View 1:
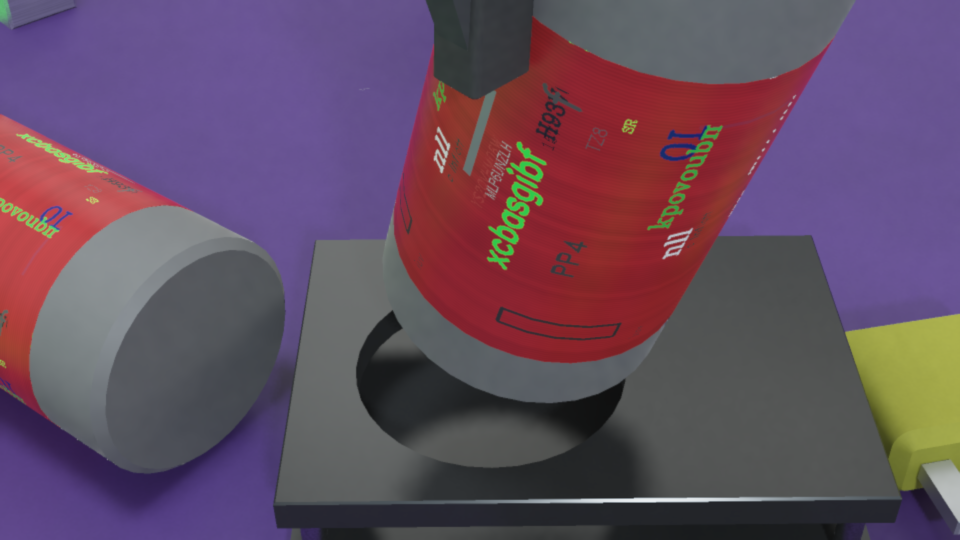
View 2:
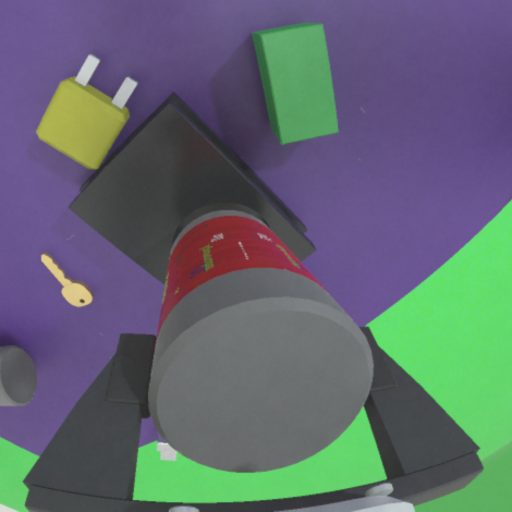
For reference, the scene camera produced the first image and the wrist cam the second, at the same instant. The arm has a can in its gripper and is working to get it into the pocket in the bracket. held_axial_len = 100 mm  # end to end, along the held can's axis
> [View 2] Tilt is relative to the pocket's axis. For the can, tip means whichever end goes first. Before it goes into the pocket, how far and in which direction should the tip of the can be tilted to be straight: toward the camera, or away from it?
18° toward the camera
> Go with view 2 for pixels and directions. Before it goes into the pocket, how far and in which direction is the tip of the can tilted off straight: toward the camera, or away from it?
18° away from the camera
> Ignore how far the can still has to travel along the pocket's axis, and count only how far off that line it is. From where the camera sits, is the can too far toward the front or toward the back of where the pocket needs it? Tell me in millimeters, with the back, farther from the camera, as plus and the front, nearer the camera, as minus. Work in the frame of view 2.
-7.7 mm
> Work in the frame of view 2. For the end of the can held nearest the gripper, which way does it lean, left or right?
right
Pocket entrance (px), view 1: (490,366)
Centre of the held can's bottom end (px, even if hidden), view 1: (522,284)
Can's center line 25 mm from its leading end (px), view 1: (556,198)
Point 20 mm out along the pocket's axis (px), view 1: (490,289)
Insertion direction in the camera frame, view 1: [0.01, 0.77, 0.63]
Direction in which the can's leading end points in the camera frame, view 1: [-0.21, 0.58, 0.79]
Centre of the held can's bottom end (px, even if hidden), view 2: (225,264)
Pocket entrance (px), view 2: (223,247)
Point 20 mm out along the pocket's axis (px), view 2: (225,270)
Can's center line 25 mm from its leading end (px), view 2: (231,284)
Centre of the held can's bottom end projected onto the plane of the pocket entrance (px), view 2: (222,234)
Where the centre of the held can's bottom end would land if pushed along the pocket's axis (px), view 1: (520,383)
